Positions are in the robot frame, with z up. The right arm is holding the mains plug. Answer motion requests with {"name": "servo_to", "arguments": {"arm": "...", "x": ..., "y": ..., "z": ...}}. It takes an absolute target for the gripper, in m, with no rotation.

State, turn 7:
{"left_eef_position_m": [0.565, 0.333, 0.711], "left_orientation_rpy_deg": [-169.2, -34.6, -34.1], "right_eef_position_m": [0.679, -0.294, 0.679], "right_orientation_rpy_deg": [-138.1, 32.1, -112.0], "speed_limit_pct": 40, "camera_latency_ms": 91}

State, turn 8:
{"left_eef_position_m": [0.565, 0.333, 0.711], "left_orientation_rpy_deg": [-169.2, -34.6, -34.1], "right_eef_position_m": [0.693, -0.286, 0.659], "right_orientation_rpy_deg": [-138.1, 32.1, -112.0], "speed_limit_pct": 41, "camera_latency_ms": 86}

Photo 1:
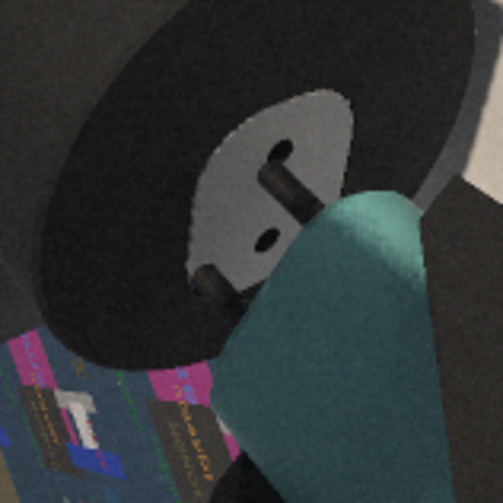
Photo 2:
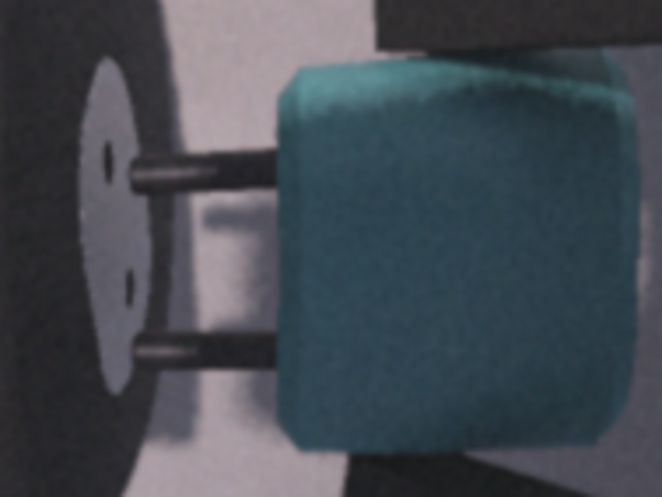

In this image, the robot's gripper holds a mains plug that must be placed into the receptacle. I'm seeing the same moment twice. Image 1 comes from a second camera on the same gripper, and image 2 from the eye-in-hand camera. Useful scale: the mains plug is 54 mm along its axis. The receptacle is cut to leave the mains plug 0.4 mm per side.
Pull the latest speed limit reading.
41%
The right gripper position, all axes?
[0.693, -0.286, 0.659]
